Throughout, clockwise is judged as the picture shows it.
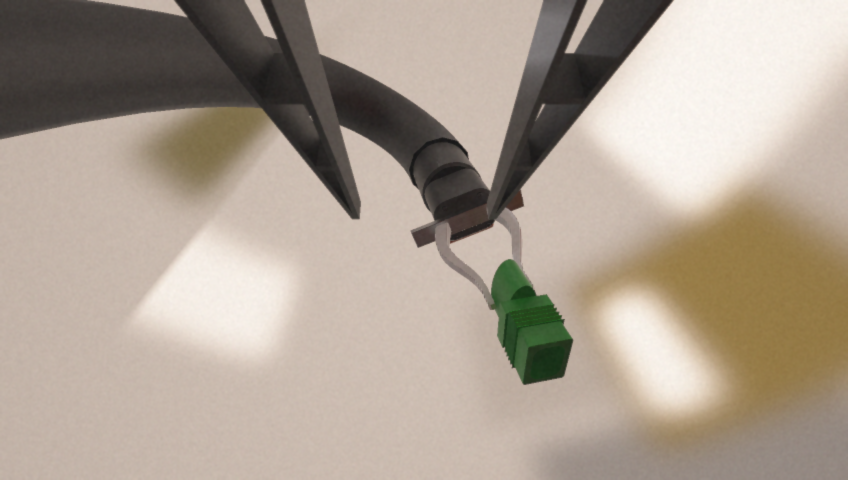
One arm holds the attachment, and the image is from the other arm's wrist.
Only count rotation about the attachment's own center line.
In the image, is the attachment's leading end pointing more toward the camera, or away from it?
Toward

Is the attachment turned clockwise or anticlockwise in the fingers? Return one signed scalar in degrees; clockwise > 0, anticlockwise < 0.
+16.2

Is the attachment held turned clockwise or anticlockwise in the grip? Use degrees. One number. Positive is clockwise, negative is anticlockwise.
+16.2
